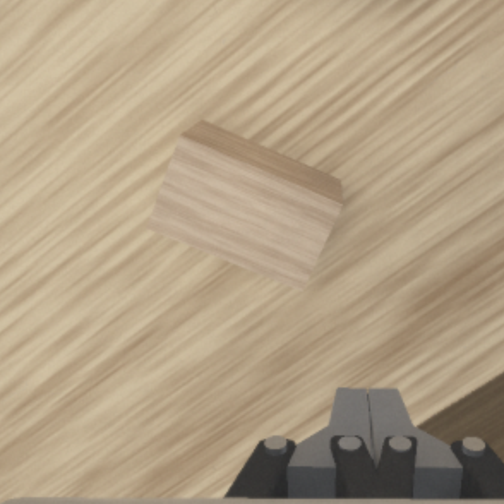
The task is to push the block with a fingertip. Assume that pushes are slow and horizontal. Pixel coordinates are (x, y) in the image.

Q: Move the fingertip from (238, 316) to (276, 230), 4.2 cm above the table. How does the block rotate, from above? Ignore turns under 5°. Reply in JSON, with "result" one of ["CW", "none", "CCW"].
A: {"result": "CCW"}
